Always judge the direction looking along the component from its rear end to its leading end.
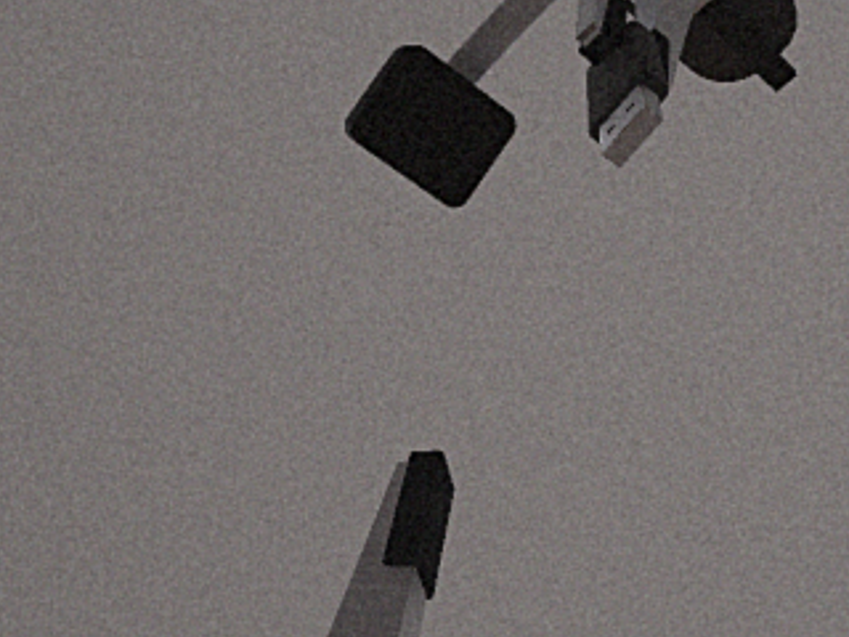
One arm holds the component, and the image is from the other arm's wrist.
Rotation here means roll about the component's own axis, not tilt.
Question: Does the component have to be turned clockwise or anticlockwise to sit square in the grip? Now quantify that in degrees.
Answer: Anticlockwise, 4°
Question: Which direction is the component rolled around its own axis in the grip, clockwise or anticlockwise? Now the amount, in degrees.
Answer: Clockwise, 4°
